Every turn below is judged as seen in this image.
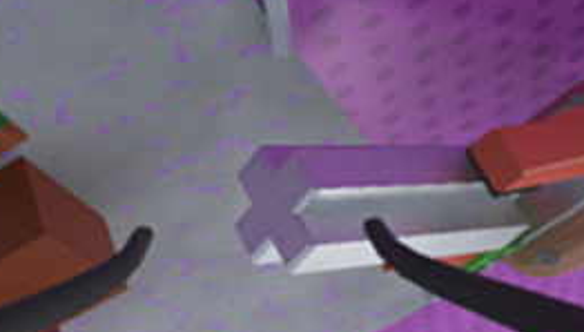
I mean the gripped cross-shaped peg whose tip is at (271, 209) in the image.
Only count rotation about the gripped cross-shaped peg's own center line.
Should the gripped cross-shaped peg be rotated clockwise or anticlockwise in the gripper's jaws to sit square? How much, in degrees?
clockwise, 6°
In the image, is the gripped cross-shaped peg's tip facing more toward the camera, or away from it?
toward
